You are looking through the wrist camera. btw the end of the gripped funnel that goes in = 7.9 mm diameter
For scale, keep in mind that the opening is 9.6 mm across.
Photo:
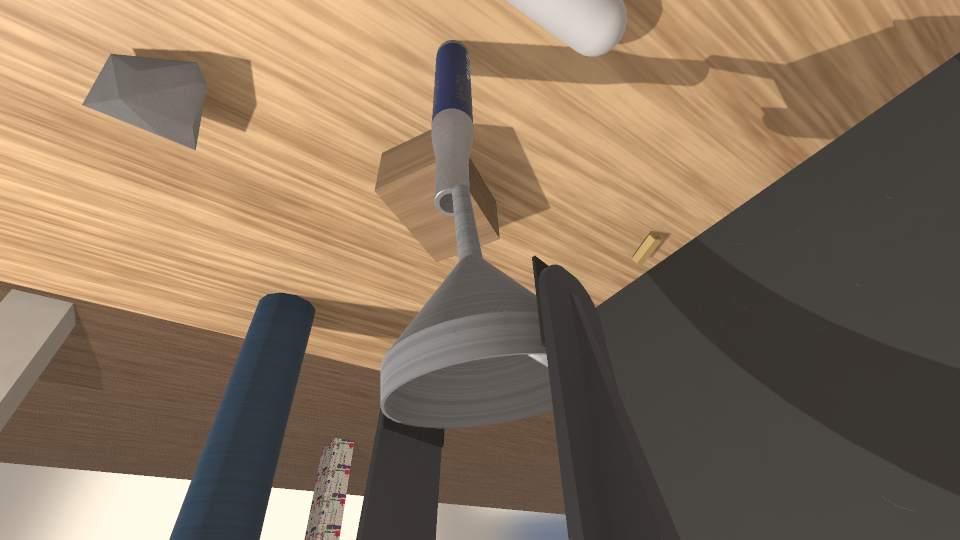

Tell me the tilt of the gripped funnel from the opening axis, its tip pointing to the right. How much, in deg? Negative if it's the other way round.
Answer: -5.7

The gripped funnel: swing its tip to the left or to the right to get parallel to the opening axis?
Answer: Right

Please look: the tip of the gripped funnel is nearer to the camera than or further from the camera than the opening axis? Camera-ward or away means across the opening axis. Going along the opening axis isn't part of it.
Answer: Nearer

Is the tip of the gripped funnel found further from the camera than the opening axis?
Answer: No

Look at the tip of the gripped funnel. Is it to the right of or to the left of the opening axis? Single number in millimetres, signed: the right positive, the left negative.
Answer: 3.2

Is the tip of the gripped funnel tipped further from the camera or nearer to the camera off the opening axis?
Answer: Nearer

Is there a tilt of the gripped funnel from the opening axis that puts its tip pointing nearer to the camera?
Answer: Yes

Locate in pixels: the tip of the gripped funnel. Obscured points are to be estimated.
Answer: (460,190)

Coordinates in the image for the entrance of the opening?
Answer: (452,203)

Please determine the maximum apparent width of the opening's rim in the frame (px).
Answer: 25

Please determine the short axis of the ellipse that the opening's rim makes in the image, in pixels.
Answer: 19

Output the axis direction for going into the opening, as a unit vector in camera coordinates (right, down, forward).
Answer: [-0.04, -0.76, 0.65]

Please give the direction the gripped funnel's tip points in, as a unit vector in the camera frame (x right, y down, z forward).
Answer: [-0.14, -0.82, 0.55]

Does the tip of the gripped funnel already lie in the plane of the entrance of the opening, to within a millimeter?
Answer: Yes

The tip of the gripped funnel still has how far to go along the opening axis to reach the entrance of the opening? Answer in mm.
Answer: 0.8 mm

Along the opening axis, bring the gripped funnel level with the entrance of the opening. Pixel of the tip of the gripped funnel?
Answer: (460,189)

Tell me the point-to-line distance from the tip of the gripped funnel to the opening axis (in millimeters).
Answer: 7.3
